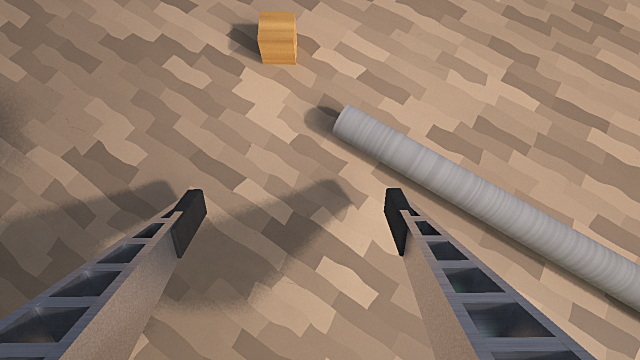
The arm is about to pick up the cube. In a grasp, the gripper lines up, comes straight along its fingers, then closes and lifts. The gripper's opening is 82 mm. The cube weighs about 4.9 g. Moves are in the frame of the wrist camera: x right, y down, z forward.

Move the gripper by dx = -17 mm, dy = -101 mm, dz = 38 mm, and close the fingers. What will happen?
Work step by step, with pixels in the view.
Open fingertips: [200, 21] and [342, 21]
Their height above the table: 17 mm
Way in: clear.
The fingers overlap it by 9 mm from their tips.
Width at the pads: 20 mm
Once gripped, the pads press on it head-on.
Weight: about 4.9 g
Center of mass: [278, 39]
The pads can hold that.
Answer: It's held firmly, and lifts cleanly.

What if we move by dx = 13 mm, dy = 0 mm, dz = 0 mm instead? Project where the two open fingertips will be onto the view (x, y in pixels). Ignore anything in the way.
[233, 201] and [412, 200]
